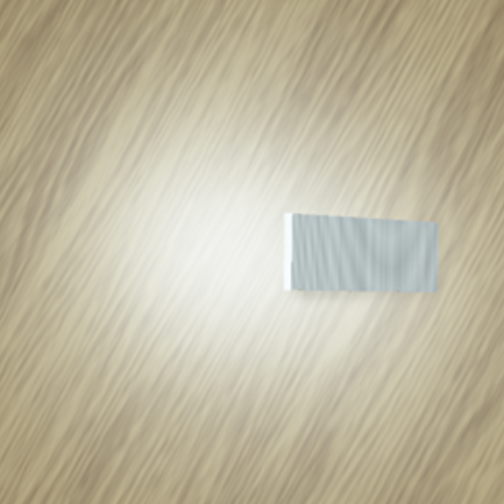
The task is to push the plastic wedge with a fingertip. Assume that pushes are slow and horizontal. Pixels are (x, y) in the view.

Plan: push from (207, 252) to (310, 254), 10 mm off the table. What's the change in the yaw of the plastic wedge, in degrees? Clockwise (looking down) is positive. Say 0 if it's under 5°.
0
